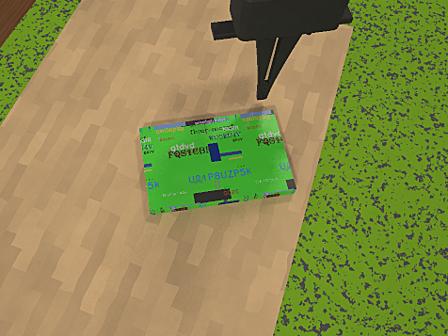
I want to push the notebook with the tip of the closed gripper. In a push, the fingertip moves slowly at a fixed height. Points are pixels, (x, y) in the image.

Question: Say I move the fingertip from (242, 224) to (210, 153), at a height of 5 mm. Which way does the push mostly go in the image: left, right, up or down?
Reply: up

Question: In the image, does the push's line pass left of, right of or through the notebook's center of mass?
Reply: Through it

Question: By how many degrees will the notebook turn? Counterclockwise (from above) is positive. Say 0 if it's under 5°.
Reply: 0
